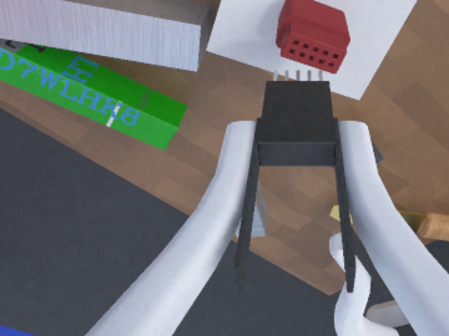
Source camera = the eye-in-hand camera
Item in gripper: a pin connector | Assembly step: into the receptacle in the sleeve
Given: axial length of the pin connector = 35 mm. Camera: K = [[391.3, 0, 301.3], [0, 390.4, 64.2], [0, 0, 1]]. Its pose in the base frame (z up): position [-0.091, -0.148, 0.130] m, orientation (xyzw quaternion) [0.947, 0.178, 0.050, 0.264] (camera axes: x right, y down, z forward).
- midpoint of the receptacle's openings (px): (313, 54)
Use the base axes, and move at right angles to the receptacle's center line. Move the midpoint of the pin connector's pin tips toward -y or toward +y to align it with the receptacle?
+y
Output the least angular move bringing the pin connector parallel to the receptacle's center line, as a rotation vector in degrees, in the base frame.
[0, 0, 0]
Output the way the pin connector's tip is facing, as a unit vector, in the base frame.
[0.00, 0.00, -1.00]
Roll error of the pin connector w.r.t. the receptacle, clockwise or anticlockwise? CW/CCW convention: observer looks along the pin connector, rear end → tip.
anticlockwise
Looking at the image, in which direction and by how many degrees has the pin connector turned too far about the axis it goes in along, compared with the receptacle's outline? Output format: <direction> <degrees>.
counterclockwise 21
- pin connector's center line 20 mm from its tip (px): (297, 116)
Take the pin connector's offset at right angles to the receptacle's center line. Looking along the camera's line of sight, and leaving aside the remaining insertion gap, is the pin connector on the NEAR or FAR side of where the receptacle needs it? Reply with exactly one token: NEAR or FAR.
FAR
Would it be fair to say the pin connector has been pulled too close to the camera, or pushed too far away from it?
pushed
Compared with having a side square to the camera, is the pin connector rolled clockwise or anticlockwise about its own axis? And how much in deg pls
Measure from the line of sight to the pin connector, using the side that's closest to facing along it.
anticlockwise, 1°
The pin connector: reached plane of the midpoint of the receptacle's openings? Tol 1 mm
no
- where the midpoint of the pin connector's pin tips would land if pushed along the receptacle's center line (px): (298, 63)
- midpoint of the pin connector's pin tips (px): (298, 76)
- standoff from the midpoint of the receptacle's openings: 8 mm
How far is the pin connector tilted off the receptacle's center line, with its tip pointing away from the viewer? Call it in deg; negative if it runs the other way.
0
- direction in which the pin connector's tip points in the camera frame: [0.00, -0.52, 0.86]
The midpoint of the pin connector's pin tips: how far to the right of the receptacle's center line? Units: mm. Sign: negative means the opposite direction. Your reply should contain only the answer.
-5
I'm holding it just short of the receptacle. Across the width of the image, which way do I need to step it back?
To the right.
